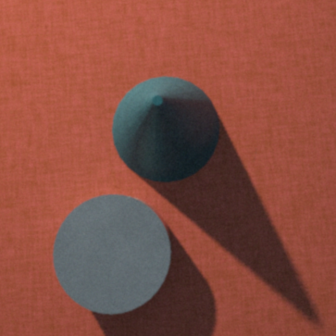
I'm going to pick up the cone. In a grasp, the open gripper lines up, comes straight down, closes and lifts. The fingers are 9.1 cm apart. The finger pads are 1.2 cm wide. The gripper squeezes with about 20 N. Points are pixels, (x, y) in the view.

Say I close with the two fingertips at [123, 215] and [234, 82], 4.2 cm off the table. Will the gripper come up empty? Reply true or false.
true
